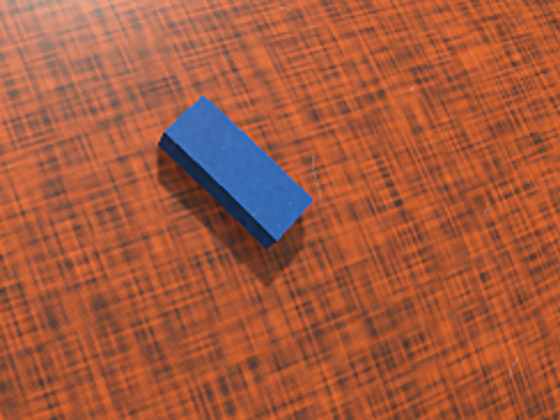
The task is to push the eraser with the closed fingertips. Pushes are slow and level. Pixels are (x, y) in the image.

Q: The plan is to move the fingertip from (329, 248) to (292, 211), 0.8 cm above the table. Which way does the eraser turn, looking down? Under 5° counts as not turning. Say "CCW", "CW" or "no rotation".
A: no rotation
